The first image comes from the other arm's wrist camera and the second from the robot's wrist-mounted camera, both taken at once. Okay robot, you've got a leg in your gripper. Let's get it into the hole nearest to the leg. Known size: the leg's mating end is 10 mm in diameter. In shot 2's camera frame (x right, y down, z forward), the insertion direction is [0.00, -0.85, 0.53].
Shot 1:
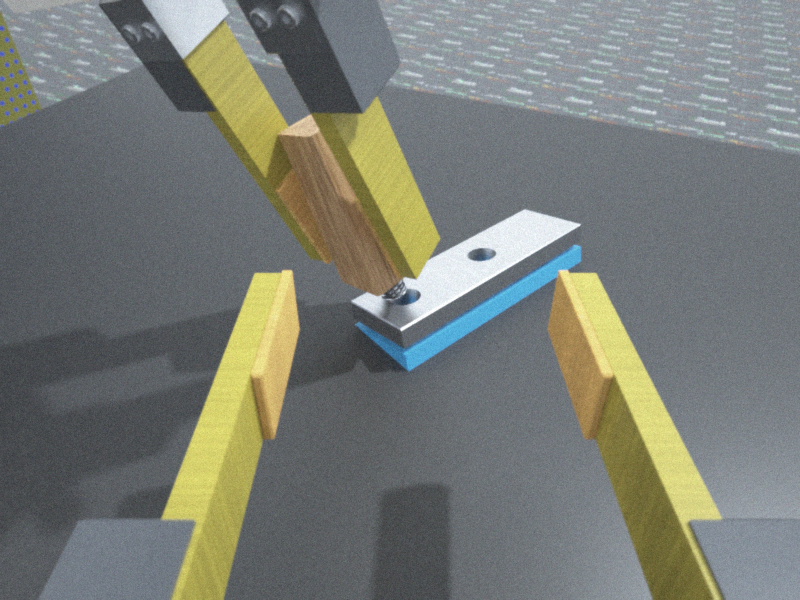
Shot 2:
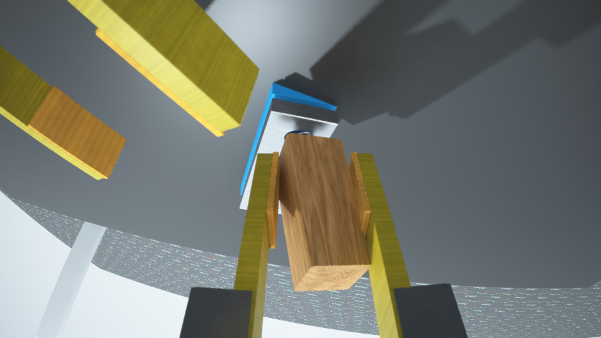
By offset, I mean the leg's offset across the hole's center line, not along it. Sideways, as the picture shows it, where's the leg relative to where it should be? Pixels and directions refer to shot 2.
Too far right
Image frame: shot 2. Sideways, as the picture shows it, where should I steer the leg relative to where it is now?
Further left
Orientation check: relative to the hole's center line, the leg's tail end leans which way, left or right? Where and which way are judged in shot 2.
right
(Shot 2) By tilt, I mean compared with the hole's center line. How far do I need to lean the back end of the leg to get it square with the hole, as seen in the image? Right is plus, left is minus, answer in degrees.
-8°
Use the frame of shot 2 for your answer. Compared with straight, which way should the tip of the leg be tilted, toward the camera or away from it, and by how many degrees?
Toward the camera, 9°
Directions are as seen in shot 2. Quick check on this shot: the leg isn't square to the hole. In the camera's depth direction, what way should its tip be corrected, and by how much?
Toward the camera, 9°
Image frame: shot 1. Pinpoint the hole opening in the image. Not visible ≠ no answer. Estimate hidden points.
(405, 296)
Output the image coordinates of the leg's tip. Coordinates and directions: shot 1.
(394, 292)
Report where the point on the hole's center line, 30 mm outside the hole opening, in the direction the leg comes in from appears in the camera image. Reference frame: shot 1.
(392, 220)
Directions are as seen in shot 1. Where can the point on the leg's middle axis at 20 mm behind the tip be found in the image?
(374, 246)
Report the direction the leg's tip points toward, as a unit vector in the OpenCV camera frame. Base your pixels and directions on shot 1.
[0.33, 0.78, 0.53]
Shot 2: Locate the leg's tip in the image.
(304, 139)
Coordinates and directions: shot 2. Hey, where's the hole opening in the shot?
(296, 138)
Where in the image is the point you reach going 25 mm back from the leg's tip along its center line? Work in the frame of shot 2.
(312, 183)
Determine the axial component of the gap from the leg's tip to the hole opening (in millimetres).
2
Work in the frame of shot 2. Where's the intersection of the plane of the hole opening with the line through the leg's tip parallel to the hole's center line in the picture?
(304, 136)
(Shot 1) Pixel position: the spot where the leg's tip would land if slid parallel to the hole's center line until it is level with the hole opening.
(395, 297)
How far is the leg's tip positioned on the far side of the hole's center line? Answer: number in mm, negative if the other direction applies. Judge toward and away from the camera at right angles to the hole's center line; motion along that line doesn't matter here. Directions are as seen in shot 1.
+1
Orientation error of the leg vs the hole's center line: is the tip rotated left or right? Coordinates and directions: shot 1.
right
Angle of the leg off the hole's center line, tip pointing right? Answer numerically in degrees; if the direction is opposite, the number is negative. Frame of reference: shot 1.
+11
